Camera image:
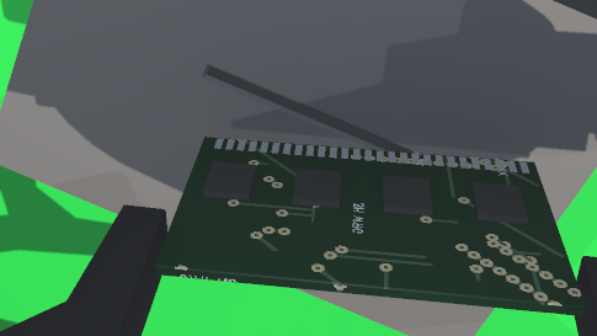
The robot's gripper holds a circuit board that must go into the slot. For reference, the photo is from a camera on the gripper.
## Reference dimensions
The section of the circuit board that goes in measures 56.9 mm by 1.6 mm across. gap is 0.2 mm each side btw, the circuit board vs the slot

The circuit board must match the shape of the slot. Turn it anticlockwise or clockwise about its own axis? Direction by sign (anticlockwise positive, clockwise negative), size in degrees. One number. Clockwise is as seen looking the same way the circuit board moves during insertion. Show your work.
Across its leading end, its midline runs from (209, 140) to (528, 165)
Matched to the slot, that would run from (220, 90) to (510, 215)
So it's rolled about 21° anticlockwise
Answer: -21
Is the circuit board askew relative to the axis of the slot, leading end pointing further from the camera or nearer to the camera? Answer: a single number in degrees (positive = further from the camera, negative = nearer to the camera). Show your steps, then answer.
Leading end at (365, 152)
30 mm back along its center line: (363, 259)
If it were straight, that would be at (358, 274)
The difference has a component of 15.0 px nearer to the camera
At about 5.52 px/mm, that's 15.0 / 5.52 = 2.7 mm
Its tail end leans asin(2.7 / 30) = 5° that way, so its leading end points further from the camera
Answer: 5
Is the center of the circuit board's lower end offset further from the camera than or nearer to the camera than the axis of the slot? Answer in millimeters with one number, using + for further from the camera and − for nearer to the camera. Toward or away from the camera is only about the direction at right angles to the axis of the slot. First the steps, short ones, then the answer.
Leading end at (365, 152), slot at (356, 134)
Gap along the axis ≈ 3.1 mm
Pushed straight in, it lands at (365, 142)
Its miss has a component of 7.0 px further from the camera
Scale that way ≈ 4.75 px/mm
Offset = 7.0 / 4.75 = 1.5 mm
Answer: 1.5
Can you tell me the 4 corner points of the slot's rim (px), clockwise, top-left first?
(212, 68), (503, 191), (498, 199), (208, 77)
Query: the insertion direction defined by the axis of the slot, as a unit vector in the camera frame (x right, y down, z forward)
[0.15, -0.40, 0.90]
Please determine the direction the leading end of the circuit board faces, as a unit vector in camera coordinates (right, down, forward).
[0.13, -0.32, 0.94]
